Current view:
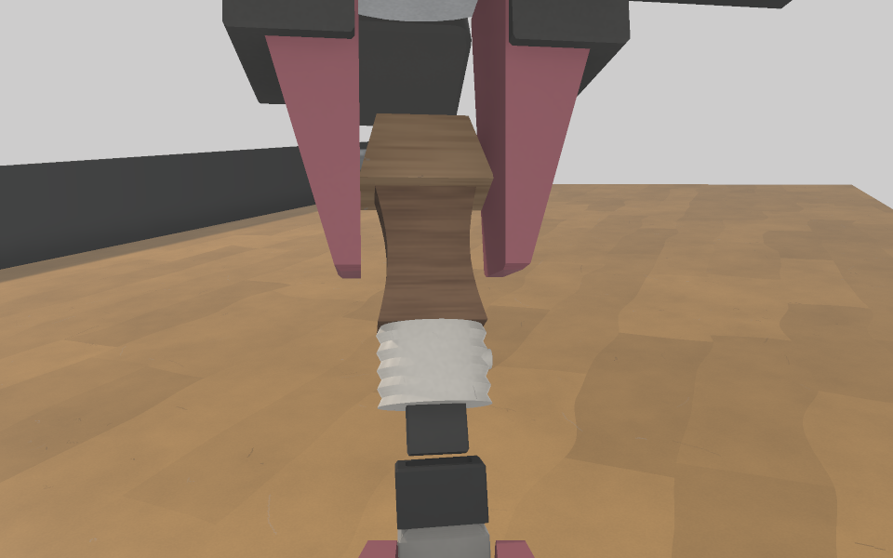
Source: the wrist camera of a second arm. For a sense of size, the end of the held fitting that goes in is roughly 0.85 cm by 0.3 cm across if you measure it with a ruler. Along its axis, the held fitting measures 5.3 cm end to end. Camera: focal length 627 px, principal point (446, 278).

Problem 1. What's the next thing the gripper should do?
Swing the held fitting's rear end 16° to the near side, pivoting on its tip. Roll it 3° clockwise, as seen from its rear end. Move the held fitting 1.4 mm to the near side. Then guide it straight in.

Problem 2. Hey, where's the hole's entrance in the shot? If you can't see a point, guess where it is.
(439, 461)

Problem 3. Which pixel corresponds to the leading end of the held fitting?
(438, 453)

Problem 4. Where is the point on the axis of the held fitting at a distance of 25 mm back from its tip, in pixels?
(429, 285)

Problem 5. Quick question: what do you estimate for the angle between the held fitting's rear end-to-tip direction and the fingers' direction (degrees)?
16

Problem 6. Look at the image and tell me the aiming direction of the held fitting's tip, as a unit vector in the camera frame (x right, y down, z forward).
[0.06, 0.93, -0.36]

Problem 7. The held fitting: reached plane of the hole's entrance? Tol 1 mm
Yes

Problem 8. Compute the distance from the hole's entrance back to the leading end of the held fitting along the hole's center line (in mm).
0.8

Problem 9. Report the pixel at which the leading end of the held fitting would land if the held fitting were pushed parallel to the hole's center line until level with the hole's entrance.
(438, 459)

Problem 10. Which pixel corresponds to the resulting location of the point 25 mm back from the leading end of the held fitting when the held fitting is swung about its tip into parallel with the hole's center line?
(429, 274)
